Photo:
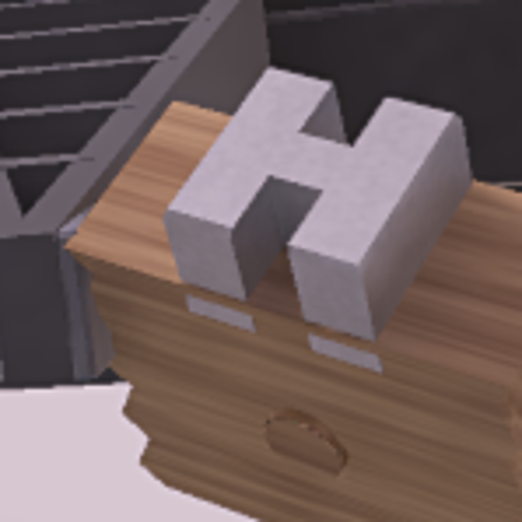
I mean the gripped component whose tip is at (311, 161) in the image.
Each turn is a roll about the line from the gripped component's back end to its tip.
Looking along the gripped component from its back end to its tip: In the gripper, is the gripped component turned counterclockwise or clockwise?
Counterclockwise
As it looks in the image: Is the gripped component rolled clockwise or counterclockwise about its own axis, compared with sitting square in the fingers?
Clockwise
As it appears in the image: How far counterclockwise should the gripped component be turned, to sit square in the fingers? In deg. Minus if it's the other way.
+24
